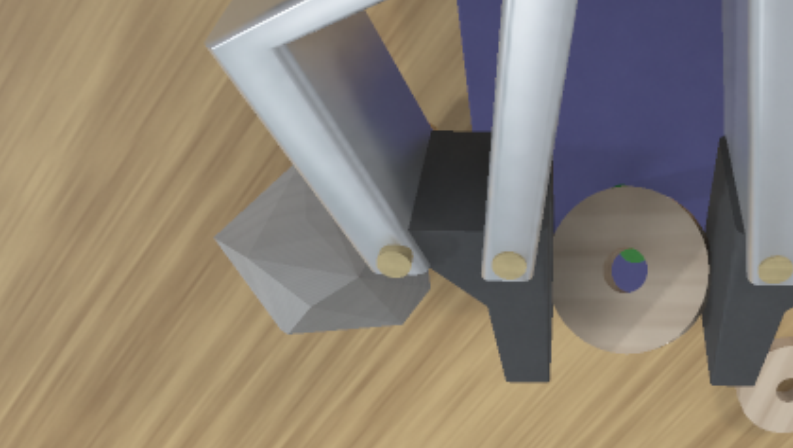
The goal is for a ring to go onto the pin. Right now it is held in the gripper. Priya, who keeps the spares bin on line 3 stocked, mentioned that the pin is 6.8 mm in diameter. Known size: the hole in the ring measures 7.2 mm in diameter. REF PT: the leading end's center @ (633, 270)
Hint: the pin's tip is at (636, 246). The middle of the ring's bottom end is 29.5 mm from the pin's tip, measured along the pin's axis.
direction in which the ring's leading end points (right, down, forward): [0.32, 0.00, 0.95]
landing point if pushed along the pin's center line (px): (615, 209)
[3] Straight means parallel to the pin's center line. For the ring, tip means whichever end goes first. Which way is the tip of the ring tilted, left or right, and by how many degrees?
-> Right, 13 degrees
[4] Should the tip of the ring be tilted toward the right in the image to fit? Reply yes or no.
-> no
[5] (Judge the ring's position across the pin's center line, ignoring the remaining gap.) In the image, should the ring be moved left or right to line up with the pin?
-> Right
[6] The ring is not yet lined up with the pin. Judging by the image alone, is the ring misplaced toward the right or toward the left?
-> Toward the left
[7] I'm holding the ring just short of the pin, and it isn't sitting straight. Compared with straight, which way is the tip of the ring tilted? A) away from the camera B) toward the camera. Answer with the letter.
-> A
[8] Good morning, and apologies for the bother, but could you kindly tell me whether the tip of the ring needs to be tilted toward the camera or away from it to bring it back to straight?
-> Toward
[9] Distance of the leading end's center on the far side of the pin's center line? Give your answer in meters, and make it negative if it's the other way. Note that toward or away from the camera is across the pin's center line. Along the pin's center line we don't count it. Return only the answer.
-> -0.0087
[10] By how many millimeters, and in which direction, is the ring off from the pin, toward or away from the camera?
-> 8.7 mm toward the camera
